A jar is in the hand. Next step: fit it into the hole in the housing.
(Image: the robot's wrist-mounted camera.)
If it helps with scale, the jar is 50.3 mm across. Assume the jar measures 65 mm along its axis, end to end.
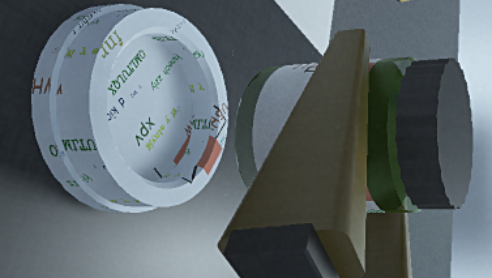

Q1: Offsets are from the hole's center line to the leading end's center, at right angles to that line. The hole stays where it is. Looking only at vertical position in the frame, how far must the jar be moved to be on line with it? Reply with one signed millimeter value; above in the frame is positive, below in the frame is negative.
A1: +11.9 mm

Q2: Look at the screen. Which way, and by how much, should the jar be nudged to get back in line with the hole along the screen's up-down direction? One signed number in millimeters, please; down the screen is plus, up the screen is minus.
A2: -11.9 mm

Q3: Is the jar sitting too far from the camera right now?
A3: Yes

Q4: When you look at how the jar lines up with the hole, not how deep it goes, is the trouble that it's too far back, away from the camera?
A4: Yes

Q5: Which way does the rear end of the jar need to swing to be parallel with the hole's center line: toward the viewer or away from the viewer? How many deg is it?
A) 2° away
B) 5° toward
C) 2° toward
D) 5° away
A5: D

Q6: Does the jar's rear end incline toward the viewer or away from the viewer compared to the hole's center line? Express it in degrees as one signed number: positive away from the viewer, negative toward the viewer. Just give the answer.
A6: -5

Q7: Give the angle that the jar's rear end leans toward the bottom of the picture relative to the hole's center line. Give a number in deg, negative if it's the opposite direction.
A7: -1
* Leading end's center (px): (277, 139)
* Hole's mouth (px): (171, 108)
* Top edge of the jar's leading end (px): (274, 72)
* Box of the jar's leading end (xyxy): [234, 72, 310, 205]
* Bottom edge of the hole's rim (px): (174, 182)
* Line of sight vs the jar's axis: 57°
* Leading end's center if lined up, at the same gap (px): (273, 104)
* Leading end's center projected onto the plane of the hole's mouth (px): (176, 141)
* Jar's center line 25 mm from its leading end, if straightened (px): (345, 137)
